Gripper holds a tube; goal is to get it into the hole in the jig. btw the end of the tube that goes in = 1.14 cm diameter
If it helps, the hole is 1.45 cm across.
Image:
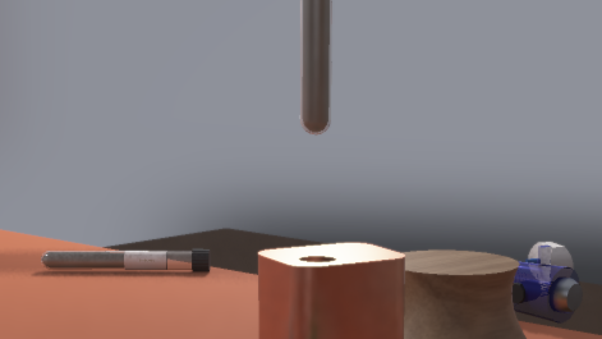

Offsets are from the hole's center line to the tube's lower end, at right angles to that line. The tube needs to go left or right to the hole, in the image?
Right

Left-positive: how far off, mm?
1 mm
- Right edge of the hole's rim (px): [336, 259]

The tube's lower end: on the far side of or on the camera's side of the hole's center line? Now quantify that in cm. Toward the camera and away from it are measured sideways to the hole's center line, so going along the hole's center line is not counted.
Hard to tell from this view: probably between 0.5 cm to the camera's side and 0.7 cm to the far side. I'd look again from closer, or from another side.
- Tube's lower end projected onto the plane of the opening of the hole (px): [314, 258]
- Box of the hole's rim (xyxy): [298, 255, 336, 262]
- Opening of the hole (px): [317, 259]
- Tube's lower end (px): [315, 134]
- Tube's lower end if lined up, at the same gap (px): [318, 134]
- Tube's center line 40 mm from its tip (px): [316, 24]
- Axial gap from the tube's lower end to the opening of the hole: 4.7 cm
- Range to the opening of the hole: 48.4 cm
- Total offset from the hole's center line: 0.1 cm
